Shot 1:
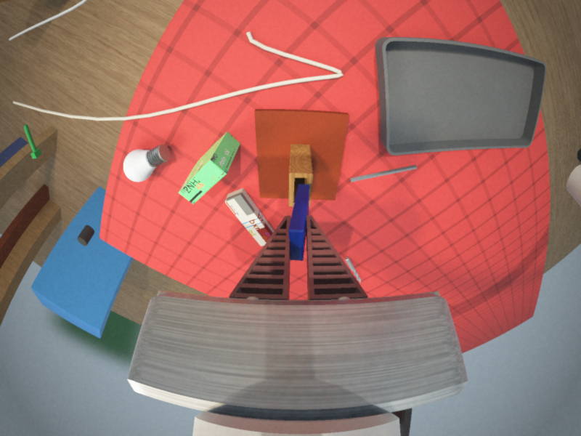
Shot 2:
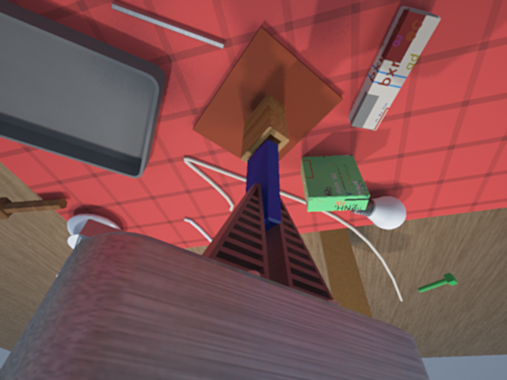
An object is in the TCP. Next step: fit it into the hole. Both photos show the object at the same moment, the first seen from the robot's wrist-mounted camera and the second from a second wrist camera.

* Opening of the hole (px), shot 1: (300, 190)
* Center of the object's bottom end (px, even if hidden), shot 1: (303, 197)
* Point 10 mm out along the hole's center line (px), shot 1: (300, 199)
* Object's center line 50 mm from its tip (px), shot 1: (296, 243)
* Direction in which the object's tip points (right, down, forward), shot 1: [0.12, -0.56, 0.82]
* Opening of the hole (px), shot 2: (264, 150)
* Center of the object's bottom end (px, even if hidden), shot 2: (262, 151)
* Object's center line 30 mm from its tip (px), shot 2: (261, 192)
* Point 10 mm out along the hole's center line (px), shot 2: (264, 159)
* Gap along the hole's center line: 6 mm
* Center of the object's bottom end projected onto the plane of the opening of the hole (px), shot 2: (262, 146)
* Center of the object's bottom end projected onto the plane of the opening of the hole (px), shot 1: (303, 192)
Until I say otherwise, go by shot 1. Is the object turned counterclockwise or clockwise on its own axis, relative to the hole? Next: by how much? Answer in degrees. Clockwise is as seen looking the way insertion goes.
Counterclockwise, 3 deg
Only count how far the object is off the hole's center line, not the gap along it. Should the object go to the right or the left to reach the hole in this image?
The left
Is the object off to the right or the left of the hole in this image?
The right
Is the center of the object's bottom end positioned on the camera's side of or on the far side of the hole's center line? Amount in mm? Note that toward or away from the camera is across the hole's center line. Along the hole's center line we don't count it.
Far side, 2 mm
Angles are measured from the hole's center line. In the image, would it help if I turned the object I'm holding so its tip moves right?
No
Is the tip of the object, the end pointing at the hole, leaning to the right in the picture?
Yes
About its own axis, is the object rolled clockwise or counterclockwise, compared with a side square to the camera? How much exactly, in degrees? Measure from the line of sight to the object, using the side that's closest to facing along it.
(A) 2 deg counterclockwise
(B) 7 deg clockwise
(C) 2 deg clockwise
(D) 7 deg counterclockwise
D
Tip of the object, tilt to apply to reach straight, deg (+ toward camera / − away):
9°
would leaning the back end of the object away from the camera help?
yes
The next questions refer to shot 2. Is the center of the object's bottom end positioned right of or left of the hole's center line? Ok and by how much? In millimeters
Left, 1 mm
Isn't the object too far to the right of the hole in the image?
No
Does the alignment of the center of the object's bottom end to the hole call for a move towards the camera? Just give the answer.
No
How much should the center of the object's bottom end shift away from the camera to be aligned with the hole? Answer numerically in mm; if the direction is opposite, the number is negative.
3
